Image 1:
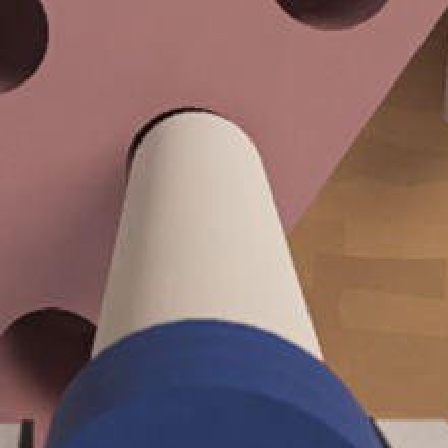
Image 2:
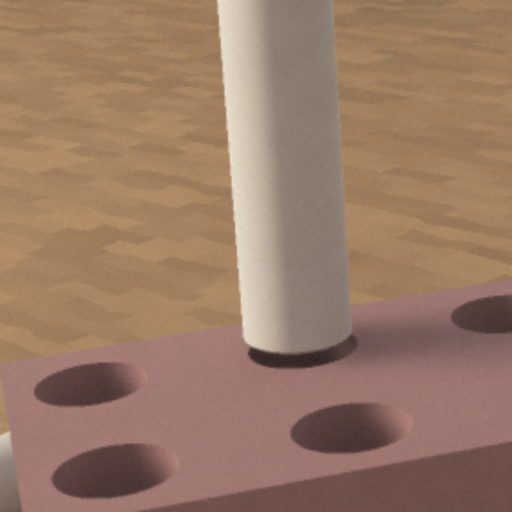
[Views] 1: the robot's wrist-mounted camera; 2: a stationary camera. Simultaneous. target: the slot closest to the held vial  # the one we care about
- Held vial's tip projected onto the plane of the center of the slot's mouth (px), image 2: (299, 346)
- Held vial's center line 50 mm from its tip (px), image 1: (201, 271)
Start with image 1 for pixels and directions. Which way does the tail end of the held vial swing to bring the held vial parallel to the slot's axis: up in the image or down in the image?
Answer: Up
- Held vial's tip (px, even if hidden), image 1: (196, 175)
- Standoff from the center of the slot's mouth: 2.6 mm
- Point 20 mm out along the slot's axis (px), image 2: (295, 271)
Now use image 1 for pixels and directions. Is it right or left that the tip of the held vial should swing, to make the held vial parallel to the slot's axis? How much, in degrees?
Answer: Left, 1°
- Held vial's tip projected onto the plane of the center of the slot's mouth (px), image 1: (196, 172)
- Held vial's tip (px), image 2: (298, 336)
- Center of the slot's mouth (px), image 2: (303, 347)
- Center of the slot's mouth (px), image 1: (190, 171)
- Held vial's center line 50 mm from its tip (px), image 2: (284, 139)
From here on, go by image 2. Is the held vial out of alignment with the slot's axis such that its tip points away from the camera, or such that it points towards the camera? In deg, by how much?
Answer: Towards, 1°
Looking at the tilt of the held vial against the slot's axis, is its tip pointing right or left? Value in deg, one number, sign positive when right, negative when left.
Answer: -2
